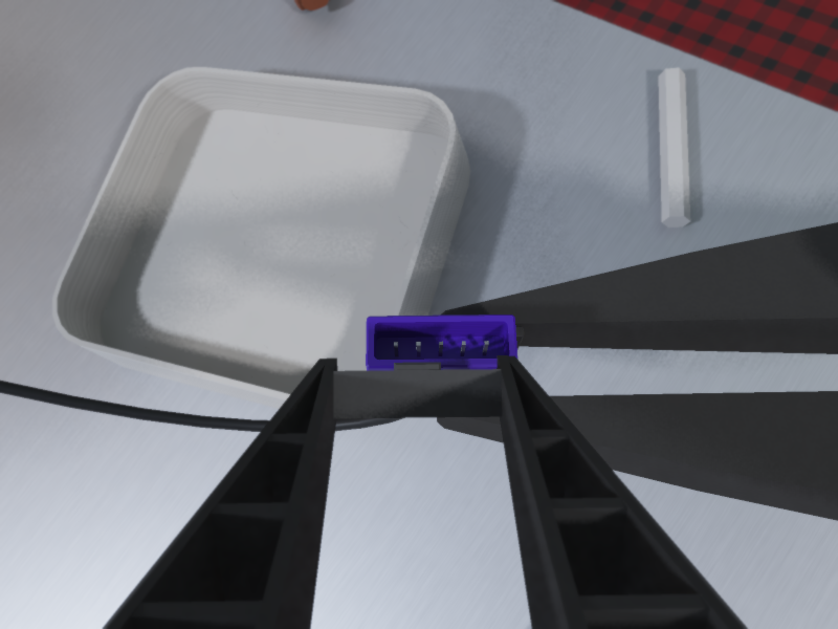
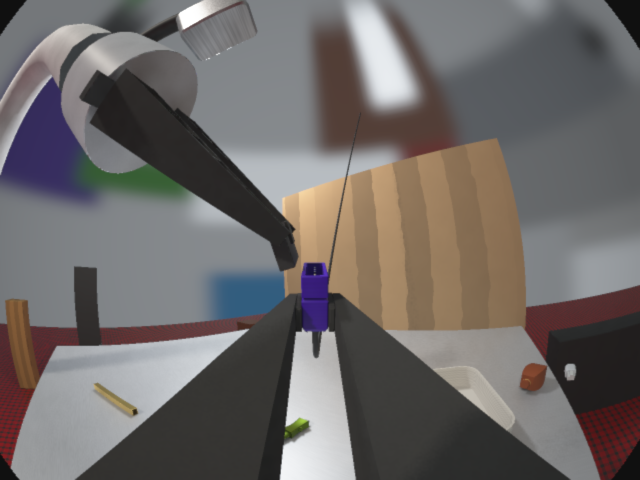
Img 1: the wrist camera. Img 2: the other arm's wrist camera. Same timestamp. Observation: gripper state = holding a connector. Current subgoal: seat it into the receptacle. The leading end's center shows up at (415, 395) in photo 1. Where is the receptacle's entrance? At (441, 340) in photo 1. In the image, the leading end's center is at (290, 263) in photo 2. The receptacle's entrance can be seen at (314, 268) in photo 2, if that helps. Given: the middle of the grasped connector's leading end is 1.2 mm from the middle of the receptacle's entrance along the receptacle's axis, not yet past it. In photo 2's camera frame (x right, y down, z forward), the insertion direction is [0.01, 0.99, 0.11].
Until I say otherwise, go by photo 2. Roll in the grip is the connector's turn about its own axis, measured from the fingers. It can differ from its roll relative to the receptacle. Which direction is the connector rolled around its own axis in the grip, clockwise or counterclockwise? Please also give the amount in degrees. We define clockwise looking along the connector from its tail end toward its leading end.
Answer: 0°

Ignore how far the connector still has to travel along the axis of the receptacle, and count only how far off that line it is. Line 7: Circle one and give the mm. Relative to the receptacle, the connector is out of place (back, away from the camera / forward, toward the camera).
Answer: Back, away from the camera, 5 mm

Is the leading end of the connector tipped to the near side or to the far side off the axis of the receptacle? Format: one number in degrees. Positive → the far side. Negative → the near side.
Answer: 0

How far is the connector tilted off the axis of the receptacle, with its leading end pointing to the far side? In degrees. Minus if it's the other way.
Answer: 0

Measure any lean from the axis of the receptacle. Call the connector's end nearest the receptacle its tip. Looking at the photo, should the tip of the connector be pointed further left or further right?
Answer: It should be pointed further left.

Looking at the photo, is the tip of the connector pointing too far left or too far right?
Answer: It's pointing too far right.
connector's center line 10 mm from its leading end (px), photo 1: (416, 394)
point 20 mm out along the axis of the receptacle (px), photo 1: (444, 293)
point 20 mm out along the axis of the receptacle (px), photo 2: (314, 221)
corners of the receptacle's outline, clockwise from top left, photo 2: (306, 262), (322, 262), (324, 275), (305, 275)
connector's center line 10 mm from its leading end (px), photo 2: (283, 242)
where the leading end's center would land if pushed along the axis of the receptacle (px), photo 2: (290, 266)
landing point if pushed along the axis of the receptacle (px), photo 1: (415, 397)
